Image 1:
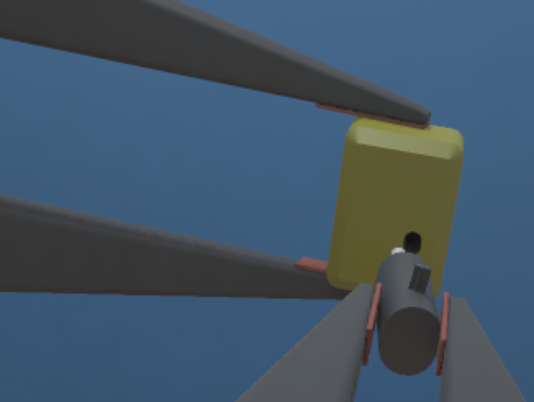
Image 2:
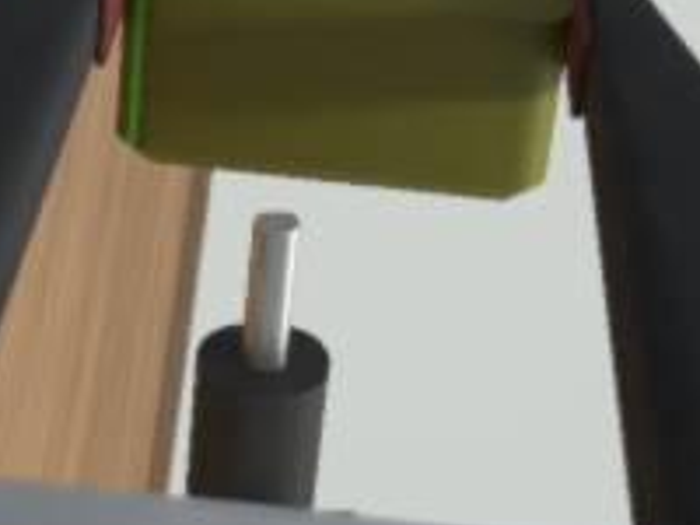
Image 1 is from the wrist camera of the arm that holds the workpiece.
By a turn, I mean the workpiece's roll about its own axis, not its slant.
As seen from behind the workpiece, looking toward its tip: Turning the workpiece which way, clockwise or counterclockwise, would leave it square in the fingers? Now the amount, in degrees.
8.7° counterclockwise
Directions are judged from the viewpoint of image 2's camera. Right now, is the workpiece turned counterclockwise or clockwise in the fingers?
Counterclockwise
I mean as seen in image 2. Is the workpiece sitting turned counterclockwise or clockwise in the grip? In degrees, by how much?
8.7° counterclockwise
